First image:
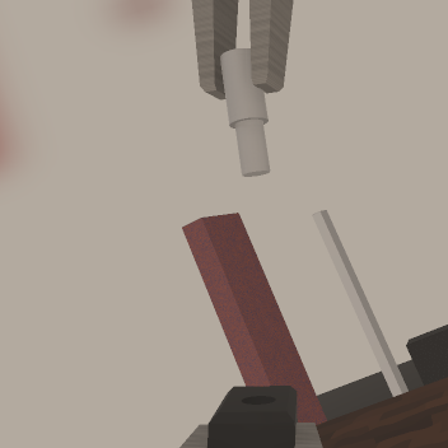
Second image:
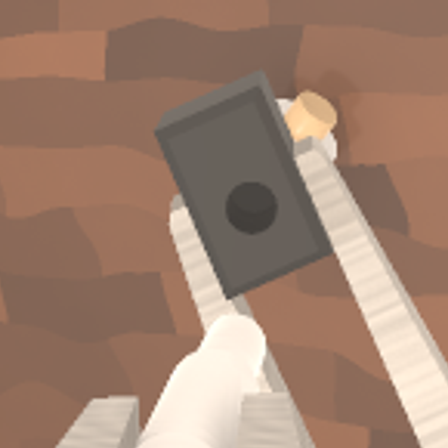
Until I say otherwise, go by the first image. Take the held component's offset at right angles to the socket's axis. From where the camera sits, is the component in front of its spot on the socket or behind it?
in front

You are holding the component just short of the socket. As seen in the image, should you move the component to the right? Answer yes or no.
Yes

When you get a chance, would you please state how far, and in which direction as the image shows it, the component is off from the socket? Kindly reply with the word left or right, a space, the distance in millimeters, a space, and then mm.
left 1 mm

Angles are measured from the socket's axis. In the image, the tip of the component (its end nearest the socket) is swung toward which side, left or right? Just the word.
right
